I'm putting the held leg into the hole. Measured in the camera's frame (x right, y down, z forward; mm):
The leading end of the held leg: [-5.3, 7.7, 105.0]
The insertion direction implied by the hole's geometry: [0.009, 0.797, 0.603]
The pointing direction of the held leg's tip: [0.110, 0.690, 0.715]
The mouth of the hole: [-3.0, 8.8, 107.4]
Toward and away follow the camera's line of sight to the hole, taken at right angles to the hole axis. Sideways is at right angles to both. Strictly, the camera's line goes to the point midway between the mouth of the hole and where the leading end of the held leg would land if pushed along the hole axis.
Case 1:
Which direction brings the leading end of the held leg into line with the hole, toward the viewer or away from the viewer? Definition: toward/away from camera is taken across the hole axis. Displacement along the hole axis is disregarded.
away
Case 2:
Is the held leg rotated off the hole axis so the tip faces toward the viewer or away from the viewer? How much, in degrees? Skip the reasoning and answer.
9° away
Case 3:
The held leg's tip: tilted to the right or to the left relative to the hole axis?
right
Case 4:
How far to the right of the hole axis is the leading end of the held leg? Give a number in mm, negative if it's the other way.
-2
